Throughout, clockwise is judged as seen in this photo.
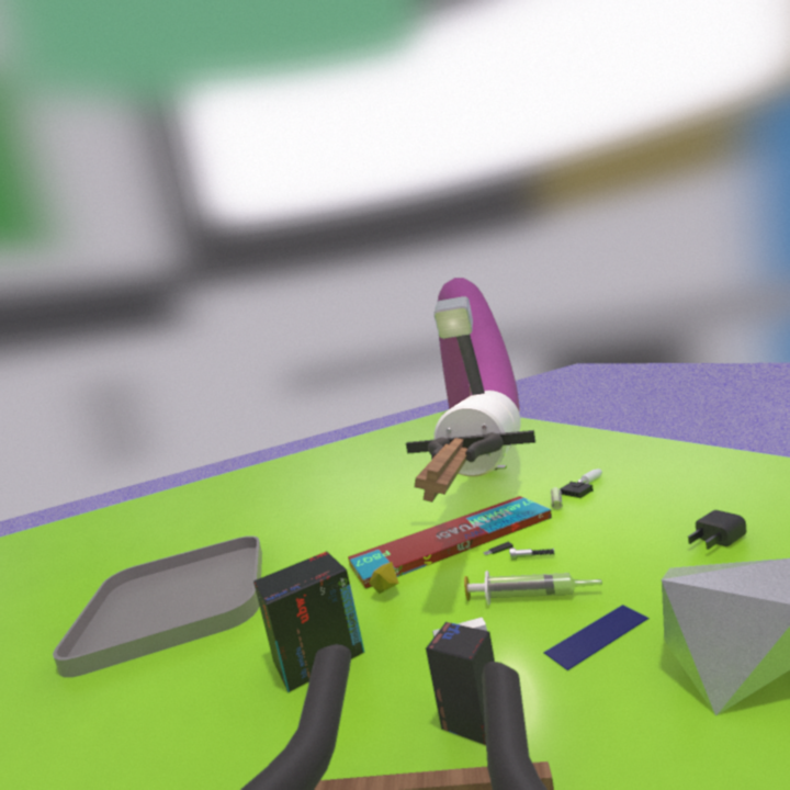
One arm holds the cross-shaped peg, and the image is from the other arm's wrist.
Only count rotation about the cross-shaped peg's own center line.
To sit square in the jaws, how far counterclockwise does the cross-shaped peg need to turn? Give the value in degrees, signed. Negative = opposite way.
18
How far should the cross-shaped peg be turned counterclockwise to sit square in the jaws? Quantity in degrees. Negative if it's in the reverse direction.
18
